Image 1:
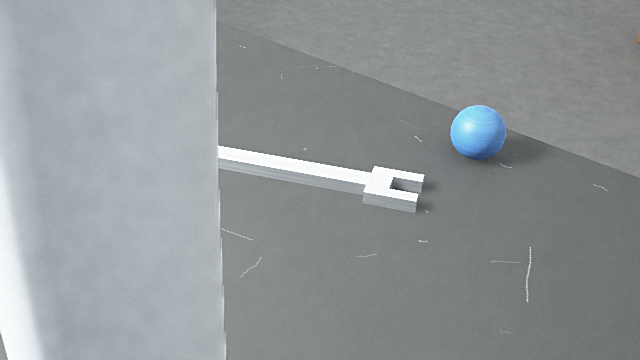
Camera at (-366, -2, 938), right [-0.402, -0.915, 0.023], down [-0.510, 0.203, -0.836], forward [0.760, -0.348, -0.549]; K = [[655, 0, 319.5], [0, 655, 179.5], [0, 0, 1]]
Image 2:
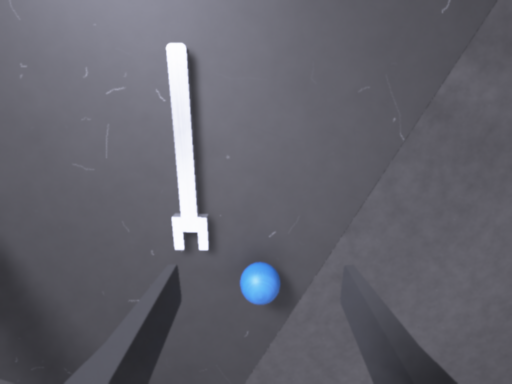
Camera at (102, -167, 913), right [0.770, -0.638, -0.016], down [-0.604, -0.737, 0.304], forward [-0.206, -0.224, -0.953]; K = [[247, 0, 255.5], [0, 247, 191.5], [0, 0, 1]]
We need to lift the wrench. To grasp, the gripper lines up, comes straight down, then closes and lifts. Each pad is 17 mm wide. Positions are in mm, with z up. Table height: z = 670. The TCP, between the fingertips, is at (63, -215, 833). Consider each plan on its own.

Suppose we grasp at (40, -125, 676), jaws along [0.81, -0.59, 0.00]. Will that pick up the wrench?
Yes

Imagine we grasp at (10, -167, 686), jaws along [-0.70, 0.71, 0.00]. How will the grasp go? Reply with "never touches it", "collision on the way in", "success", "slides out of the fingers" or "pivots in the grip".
never touches it
